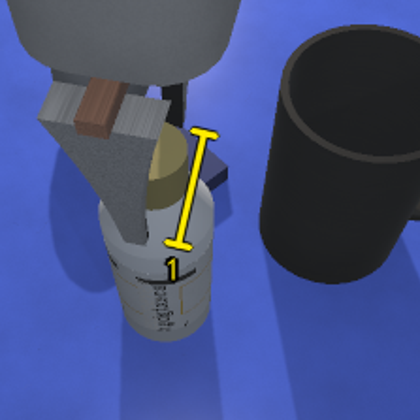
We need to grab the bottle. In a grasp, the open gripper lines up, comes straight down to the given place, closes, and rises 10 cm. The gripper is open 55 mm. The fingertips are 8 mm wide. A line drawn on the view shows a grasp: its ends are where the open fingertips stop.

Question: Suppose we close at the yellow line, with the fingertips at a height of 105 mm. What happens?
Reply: It slips out as the fingers close.
